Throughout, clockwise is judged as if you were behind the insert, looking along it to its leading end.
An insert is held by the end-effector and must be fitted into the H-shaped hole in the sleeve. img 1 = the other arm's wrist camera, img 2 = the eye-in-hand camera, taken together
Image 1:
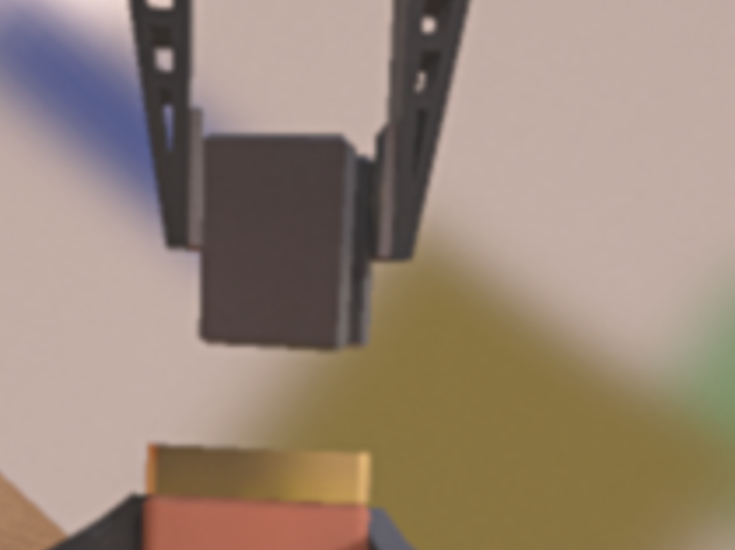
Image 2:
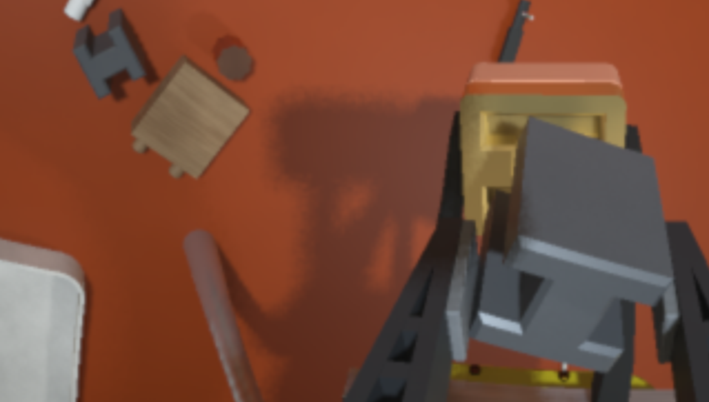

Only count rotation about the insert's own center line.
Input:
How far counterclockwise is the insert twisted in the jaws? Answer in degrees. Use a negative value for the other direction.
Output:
-21.1

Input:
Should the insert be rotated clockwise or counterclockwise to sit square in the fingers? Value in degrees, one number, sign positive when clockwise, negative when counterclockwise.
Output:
-21.1
